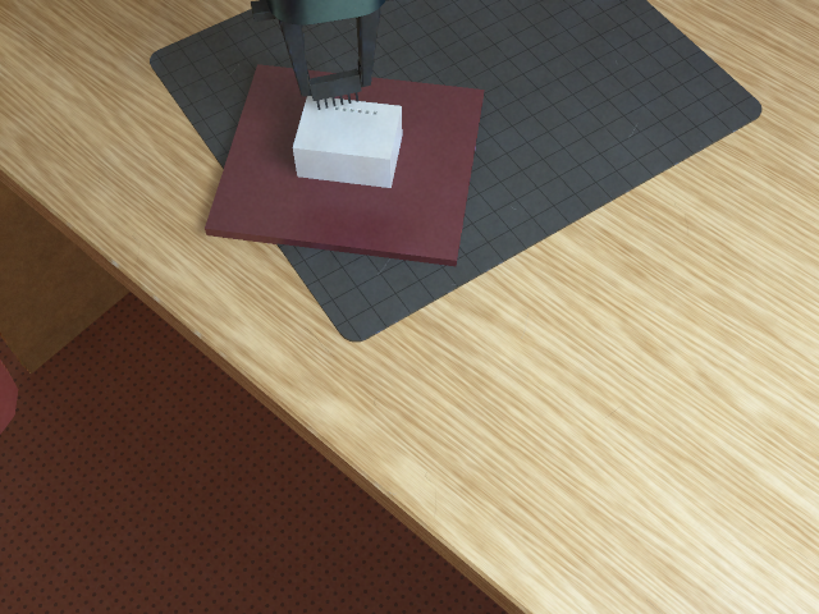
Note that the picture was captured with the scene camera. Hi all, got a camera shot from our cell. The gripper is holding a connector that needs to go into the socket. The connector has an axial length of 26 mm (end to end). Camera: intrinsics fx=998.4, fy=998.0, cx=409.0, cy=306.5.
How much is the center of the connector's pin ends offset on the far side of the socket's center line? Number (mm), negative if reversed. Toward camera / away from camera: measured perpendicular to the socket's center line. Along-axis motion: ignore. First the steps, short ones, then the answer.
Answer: Leading end at [338, 105], socket at [355, 110]
Gap along the axis ≈ 1.6 mm
Pushed straight in, it lands at [338, 106]
Its miss has a component of 5.1 px to the far side
Scale that way ≈ 1.16 px/mm
Offset = 5.1 / 1.16 = 4.4 mm
=> +4.4
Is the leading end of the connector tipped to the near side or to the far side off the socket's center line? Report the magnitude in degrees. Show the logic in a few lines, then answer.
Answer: If it were straight, the connector would be seen about 43° from end-on
It's seen about 43° from end-on
Its top leans 43 - 43 = 0°
=> 0°
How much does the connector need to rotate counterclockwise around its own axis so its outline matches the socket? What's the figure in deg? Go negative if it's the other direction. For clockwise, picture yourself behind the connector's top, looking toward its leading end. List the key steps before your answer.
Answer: Across its leading end, its midline runs from [318, 109] to [358, 100]
Matched to the socket, that would run from [318, 103] to [358, 106]
So it's rolled about 22° counterclockwise
=> -22
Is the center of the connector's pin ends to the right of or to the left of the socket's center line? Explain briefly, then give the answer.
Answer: Leading end at [338, 105], socket at [355, 110]
Gap along the axis ≈ 1.6 mm
Pushed straight in, it lands at [338, 106]
Its miss has a component of 16.3 px left
Scale that way ≈ 1.54 px/mm
Offset = 16.3 / 1.54 = 10.6 mm
=> left
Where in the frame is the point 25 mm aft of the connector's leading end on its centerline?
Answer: [334, 77]
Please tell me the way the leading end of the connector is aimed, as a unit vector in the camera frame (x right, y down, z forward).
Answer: [0.05, 0.52, 0.85]
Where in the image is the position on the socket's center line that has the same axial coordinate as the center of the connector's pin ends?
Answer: [355, 108]
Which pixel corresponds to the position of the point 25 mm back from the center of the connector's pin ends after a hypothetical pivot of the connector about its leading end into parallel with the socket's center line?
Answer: [335, 77]
